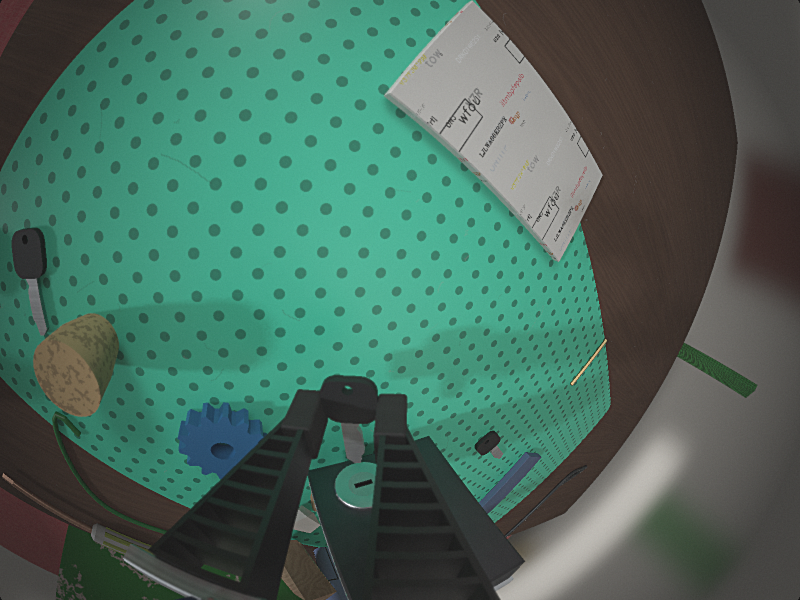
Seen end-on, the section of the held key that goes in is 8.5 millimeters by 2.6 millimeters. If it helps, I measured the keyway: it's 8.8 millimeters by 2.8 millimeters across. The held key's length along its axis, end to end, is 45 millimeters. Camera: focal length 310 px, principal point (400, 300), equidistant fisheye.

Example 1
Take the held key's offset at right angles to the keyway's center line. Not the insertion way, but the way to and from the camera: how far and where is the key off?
1 mm too close to the camera

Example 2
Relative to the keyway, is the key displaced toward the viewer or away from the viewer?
Toward the viewer

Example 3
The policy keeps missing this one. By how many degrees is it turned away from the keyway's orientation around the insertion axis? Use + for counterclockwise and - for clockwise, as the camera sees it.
-25°

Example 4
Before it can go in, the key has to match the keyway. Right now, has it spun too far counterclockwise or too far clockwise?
clockwise
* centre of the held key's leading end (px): (358, 460)
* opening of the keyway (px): (363, 483)
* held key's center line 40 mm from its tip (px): (348, 390)
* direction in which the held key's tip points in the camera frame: [0.00, 0.92, 0.39]
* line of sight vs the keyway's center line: 34 deg
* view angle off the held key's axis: 38 deg
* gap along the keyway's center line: 20 mm
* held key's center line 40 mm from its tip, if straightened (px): (348, 390)
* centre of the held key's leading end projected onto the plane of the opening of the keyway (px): (361, 485)
